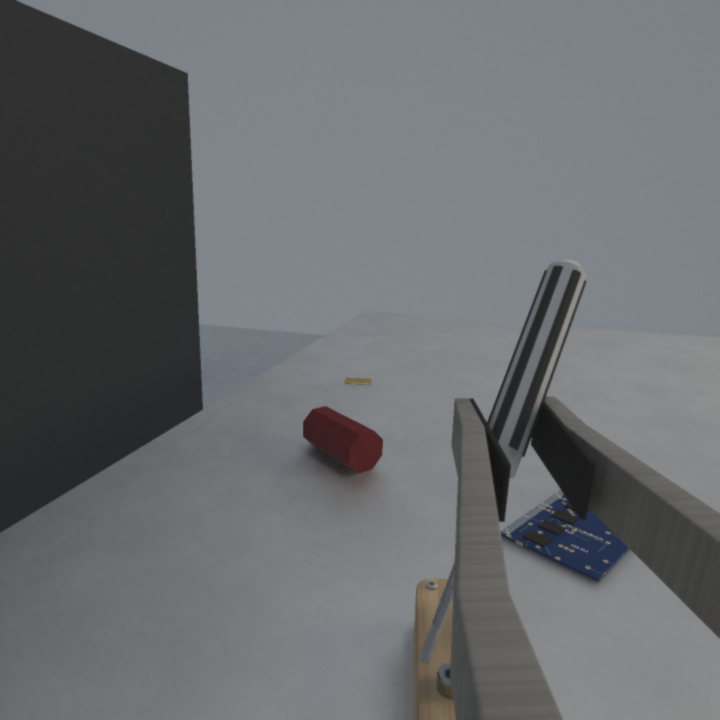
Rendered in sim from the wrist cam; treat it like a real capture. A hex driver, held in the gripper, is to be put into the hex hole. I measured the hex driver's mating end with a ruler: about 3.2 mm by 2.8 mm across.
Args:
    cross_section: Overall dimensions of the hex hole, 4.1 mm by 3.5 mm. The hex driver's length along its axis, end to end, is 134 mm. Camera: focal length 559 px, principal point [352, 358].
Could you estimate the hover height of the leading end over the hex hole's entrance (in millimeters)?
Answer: 2.1 mm

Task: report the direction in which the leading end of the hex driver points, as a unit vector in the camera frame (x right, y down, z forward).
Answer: [-0.40, 0.88, -0.25]

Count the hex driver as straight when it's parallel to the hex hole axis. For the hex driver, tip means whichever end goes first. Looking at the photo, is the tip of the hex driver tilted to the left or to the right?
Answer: To the left.

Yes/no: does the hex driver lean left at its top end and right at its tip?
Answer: no

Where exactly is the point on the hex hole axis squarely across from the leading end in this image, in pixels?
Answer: [452, 667]

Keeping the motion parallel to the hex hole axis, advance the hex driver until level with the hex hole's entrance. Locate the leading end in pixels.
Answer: [423, 667]

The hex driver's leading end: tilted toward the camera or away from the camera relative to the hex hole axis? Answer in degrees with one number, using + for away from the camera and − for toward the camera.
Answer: -34

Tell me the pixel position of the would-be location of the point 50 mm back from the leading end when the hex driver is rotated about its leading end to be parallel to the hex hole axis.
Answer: [434, 501]
